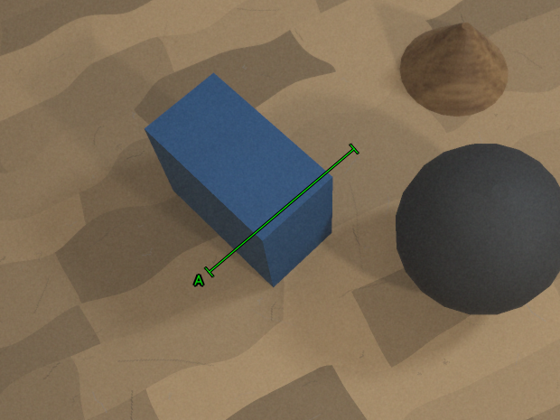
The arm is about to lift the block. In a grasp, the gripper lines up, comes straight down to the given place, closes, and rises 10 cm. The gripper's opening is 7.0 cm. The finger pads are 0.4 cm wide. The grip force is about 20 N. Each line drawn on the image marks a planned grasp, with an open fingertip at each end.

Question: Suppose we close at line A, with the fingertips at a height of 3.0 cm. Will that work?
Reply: Yes
